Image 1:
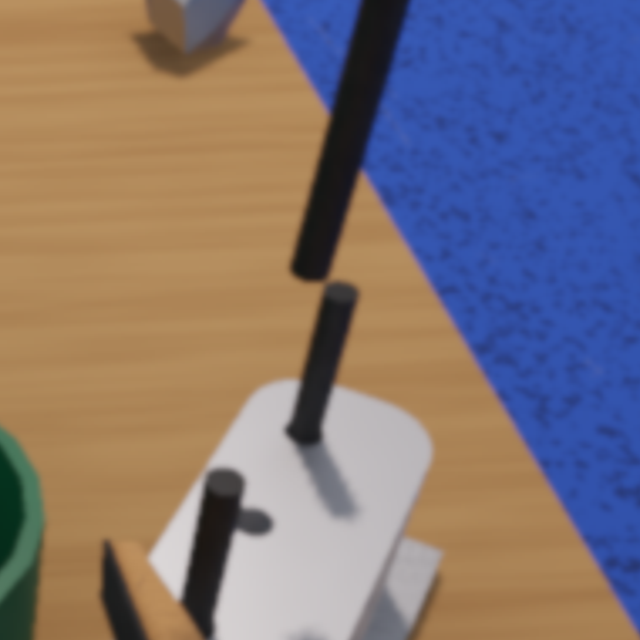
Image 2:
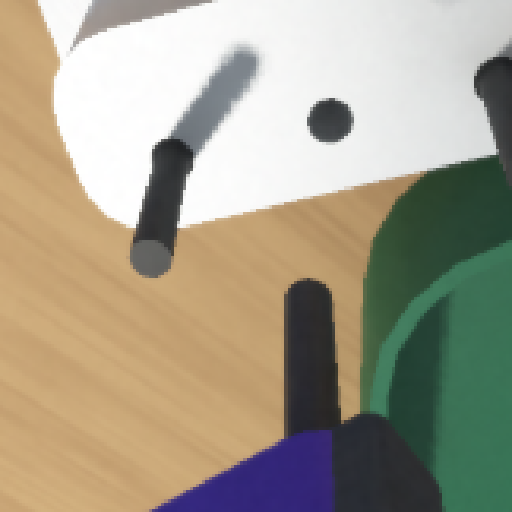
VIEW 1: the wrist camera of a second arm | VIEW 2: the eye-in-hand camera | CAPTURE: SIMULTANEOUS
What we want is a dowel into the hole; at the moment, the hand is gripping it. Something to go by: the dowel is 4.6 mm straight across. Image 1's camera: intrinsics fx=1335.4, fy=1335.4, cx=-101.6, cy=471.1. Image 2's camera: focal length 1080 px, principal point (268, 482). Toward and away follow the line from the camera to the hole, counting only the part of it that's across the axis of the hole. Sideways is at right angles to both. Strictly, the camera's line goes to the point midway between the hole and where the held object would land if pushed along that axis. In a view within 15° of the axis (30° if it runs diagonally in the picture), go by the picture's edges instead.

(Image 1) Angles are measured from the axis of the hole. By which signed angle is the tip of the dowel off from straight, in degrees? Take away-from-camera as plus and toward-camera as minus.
+2°
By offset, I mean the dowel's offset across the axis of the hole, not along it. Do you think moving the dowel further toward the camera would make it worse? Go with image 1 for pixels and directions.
No
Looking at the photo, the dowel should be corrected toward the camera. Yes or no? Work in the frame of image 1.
Yes
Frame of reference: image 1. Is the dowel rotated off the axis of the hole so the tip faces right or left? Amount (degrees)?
2 deg left
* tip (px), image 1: (309, 270)
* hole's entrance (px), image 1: (252, 521)
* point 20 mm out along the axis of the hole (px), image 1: (281, 405)
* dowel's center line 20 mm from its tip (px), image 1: (353, 114)
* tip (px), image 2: (308, 300)
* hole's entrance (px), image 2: (330, 121)
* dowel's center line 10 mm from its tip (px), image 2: (310, 356)
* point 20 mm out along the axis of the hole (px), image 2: (332, 198)
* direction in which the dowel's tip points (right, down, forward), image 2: [0.01, -0.63, 0.78]
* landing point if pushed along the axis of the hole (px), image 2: (308, 135)
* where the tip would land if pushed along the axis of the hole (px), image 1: (252, 505)
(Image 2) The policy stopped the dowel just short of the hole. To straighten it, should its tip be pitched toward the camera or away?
Its tip should be pitched toward the camera.
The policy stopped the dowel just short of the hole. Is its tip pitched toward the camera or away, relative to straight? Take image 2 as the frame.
Its tip is pitched away from the camera.
